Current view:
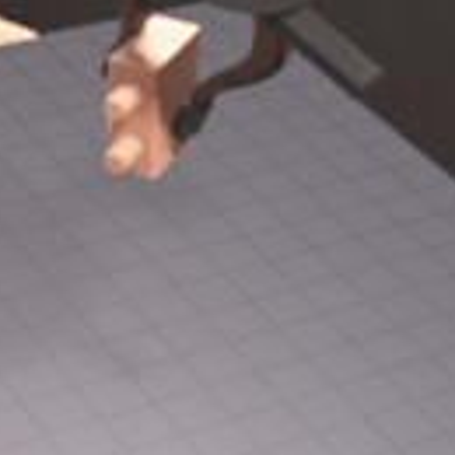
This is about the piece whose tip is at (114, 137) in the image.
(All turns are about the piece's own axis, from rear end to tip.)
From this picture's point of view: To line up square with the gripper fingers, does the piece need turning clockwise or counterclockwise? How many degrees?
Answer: 23° clockwise
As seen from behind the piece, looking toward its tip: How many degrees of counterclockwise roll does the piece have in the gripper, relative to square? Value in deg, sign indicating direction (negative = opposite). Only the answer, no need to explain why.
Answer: -23
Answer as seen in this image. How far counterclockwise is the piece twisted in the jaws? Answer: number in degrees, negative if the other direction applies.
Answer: +23
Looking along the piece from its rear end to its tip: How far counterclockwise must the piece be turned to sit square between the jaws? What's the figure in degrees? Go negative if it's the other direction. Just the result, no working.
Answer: +23
